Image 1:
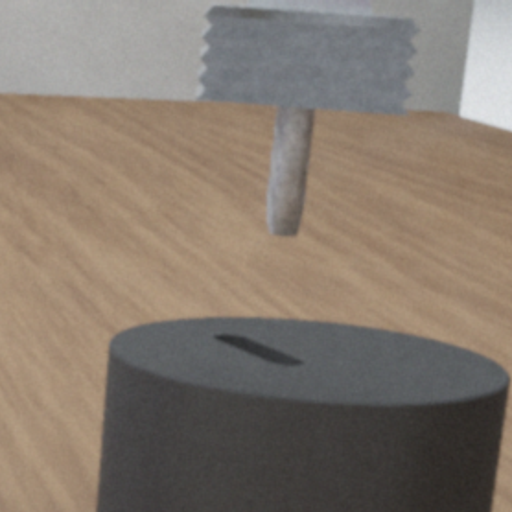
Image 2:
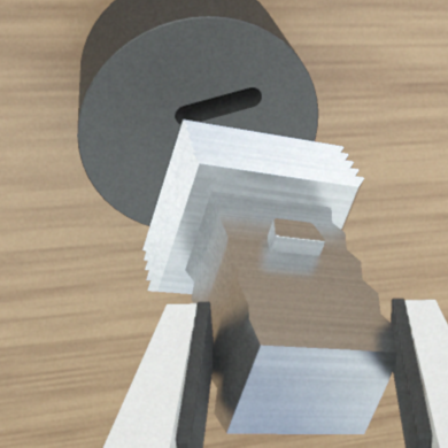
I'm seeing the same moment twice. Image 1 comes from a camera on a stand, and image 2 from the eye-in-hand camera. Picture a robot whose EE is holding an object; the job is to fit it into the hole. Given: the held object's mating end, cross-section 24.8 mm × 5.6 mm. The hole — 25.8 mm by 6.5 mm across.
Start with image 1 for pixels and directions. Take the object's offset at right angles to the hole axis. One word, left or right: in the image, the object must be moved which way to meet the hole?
left

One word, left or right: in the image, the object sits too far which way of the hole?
right

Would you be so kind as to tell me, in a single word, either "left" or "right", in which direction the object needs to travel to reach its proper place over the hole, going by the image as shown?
left

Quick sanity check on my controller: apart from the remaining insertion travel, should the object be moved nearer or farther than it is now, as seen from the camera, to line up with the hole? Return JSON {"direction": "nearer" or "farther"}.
{"direction": "farther"}
